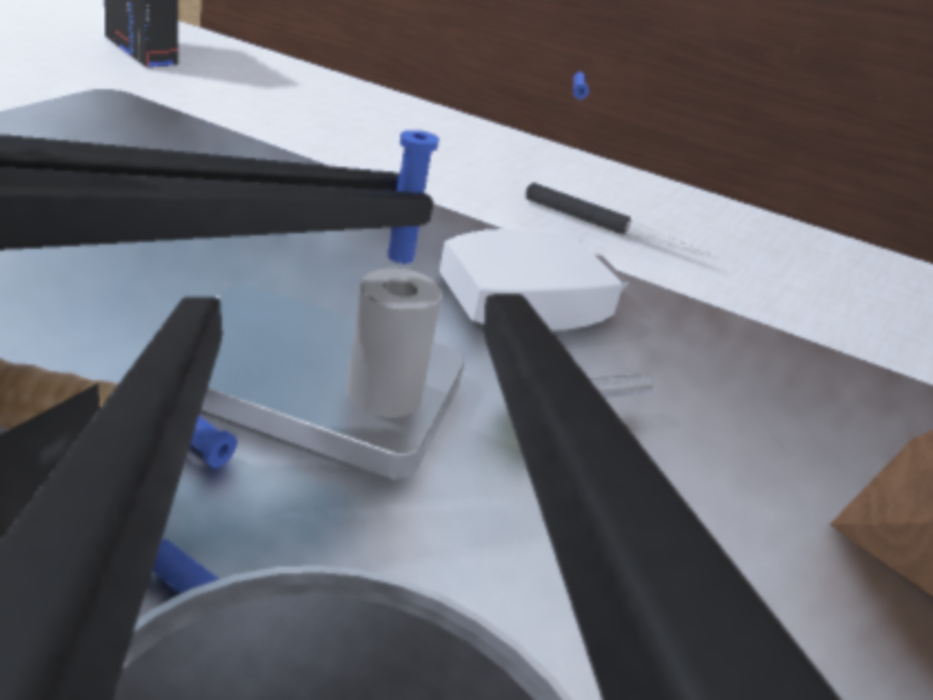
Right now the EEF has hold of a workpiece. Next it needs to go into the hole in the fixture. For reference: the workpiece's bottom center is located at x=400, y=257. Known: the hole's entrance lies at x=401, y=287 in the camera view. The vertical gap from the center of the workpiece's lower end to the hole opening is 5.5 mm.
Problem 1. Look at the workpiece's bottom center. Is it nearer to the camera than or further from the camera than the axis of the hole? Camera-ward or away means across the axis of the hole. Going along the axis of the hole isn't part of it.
further
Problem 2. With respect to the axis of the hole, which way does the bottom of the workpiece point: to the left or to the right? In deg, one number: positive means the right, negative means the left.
0
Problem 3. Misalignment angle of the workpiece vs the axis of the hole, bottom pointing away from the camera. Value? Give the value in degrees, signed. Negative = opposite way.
0
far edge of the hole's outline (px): x=402, y=279
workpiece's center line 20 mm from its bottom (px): x=413, y=179
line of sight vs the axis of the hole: 61°
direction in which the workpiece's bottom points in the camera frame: [-0.10, 0.87, 0.49]
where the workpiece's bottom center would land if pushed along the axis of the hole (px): x=397, y=277
